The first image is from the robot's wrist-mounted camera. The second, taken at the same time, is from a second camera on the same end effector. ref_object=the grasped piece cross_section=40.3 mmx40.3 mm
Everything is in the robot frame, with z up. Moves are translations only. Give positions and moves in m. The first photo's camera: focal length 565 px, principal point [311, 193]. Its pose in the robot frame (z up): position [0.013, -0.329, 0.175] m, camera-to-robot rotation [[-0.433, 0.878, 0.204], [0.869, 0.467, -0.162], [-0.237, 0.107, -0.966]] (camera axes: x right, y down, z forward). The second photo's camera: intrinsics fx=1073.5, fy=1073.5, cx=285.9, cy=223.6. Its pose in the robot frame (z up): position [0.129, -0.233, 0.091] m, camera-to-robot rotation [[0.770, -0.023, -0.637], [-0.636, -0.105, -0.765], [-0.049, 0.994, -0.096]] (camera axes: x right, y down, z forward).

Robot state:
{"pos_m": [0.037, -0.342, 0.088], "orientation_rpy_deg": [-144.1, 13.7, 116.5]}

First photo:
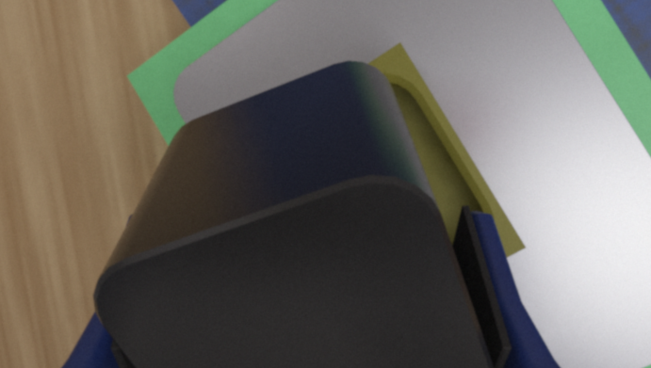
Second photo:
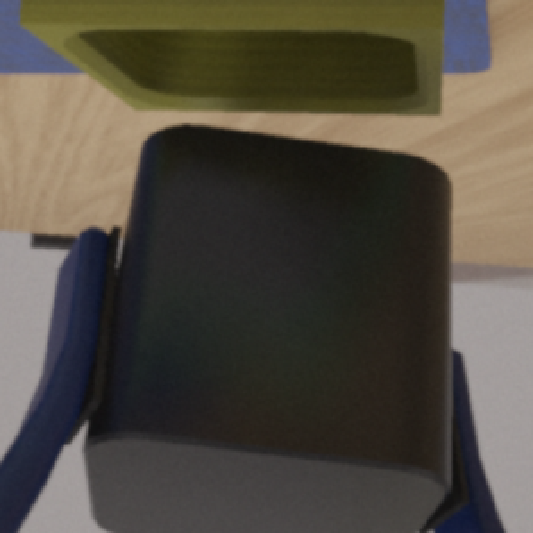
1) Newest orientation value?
[-144.1, 13.7, 116.5]
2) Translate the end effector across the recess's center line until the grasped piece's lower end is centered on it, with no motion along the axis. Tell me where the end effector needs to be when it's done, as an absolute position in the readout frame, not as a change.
[0.038, -0.334, 0.088]
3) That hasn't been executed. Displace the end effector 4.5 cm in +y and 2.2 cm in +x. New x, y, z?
[0.059, -0.297, 0.088]
